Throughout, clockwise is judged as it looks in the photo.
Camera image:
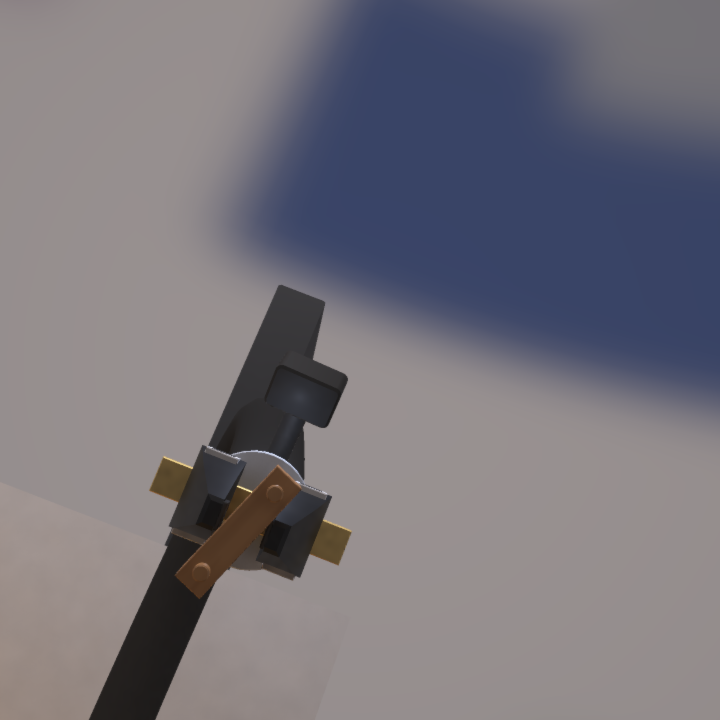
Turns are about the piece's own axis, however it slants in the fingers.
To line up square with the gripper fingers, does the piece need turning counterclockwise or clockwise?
Counterclockwise

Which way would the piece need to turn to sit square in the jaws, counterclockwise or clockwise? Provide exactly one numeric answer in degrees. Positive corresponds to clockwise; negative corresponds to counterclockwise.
-21
